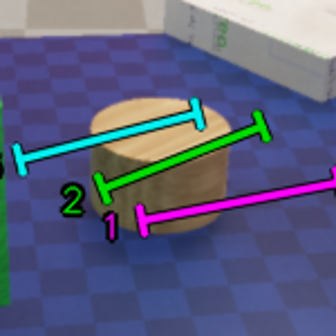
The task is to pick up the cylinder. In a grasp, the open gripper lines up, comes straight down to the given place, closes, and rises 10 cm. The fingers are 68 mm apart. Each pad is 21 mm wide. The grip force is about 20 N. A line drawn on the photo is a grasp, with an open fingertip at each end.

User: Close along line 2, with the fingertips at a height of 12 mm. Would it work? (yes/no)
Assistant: yes
